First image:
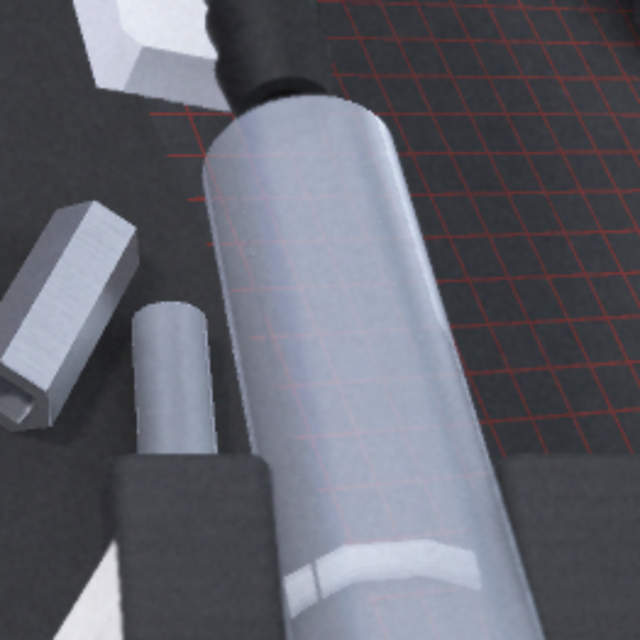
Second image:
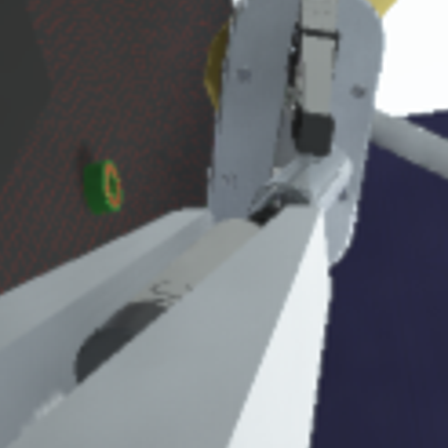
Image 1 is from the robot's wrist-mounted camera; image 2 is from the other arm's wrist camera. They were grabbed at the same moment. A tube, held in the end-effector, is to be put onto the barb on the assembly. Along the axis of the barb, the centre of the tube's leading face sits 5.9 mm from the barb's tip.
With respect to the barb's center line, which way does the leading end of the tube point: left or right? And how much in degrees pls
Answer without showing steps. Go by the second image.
0 deg
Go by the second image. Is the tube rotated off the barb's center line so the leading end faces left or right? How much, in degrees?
0 deg
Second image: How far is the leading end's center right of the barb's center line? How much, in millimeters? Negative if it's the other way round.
0
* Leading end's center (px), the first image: (297, 164)
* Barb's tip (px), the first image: (284, 112)
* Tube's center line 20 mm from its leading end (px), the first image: (345, 365)
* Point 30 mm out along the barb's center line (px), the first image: (357, 412)
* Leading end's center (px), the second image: (281, 214)
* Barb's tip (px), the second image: (274, 222)
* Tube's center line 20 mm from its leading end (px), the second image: (302, 192)
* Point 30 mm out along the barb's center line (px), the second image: (305, 188)
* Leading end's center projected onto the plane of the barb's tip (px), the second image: (274, 222)
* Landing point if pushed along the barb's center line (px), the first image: (284, 112)
